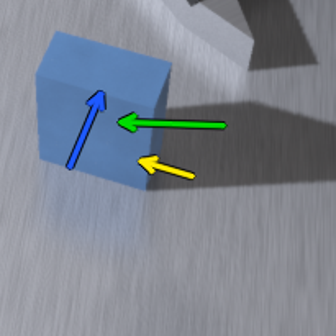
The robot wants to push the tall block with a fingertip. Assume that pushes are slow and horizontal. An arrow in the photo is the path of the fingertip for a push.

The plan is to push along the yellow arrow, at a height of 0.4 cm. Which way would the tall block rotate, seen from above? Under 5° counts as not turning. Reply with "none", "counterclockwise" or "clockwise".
none
